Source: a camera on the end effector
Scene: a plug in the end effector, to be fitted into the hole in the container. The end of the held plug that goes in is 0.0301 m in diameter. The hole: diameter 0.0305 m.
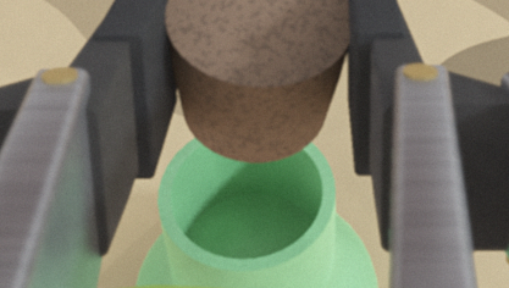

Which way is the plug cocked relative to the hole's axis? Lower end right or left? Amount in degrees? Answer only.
Left, 5°
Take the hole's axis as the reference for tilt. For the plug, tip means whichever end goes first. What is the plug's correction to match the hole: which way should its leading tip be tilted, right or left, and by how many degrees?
Right, 5 degrees
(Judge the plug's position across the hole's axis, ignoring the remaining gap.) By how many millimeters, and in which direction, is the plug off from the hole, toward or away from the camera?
4.5 mm away from the camera
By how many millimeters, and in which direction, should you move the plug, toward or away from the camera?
4.5 mm toward the camera
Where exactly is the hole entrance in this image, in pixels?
(247, 191)
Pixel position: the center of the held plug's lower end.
(255, 103)
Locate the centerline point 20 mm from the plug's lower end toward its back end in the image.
(259, 30)
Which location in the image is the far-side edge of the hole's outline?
(242, 131)
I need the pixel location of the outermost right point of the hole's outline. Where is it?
(322, 184)
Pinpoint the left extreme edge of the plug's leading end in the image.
(182, 106)
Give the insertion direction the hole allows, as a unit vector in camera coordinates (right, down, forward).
[-0.02, 0.68, 0.74]
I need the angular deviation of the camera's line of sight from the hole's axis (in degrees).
34°
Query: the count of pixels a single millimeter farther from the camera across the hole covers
4.2
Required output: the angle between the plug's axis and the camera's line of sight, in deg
39°
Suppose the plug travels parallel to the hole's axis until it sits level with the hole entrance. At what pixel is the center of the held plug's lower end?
(260, 171)
